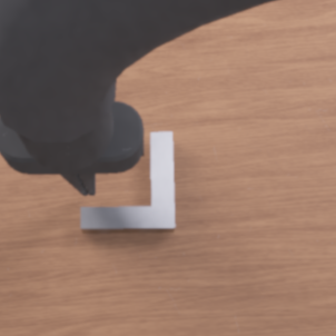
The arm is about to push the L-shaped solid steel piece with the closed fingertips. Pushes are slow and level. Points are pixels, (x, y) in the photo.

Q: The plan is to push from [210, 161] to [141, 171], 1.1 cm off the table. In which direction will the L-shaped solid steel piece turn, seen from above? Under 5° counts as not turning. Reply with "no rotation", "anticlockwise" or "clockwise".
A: anticlockwise
